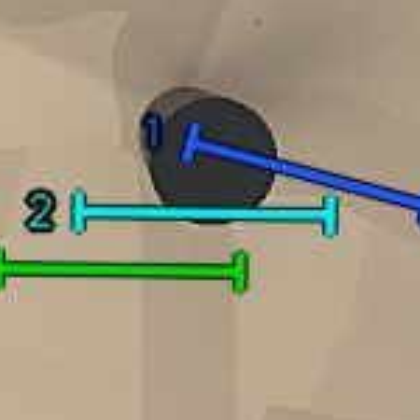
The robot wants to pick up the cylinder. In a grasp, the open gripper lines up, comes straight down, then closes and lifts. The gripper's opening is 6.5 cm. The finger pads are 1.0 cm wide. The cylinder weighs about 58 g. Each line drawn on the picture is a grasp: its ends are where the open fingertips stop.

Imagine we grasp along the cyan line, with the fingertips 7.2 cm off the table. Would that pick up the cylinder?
No.
